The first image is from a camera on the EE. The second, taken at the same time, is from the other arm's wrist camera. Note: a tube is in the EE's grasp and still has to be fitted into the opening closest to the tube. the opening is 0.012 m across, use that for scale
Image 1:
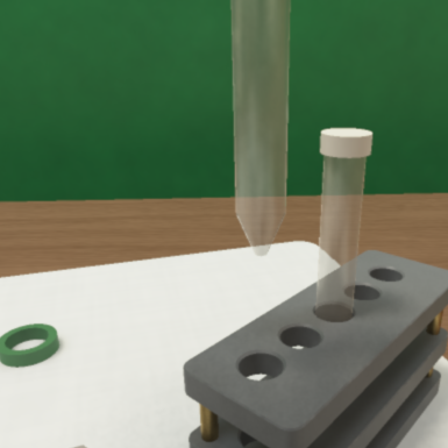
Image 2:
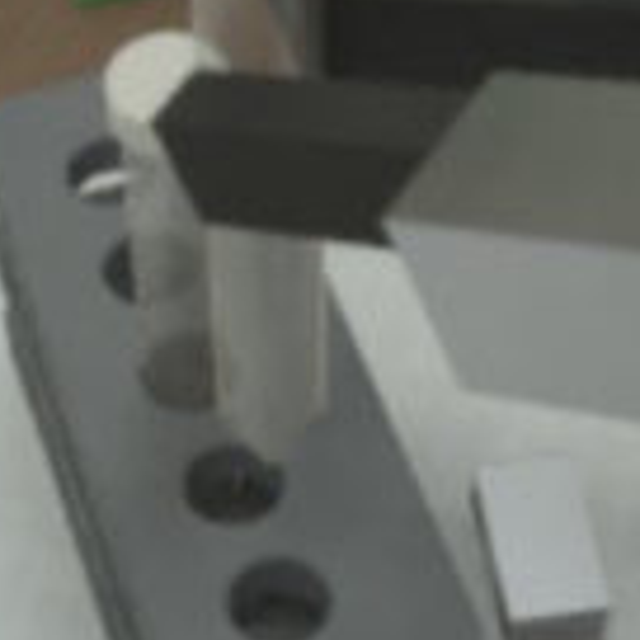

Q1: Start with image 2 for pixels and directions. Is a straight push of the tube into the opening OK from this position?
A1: Yes. It's lined up and straight, so push it straight in.
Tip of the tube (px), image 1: (260, 253)
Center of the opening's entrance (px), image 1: (260, 364)
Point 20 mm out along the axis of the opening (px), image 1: (261, 297)
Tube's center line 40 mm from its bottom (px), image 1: (260, 72)
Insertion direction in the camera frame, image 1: [0.00, 0.91, 0.41]
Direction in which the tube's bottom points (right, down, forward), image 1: [0.00, 0.91, 0.41]
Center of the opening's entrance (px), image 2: (278, 600)
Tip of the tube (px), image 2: (273, 453)
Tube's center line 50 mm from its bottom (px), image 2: (262, 156)
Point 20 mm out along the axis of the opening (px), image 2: (275, 509)
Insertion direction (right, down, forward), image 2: [0.07, 0.59, 0.80]
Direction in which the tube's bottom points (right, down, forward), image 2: [0.07, 0.59, 0.80]
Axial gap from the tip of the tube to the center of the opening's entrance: 31.6 mm
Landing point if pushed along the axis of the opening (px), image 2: (278, 600)
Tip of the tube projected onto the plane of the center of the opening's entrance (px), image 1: (260, 364)

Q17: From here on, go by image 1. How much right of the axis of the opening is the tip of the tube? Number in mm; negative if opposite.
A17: 0.0
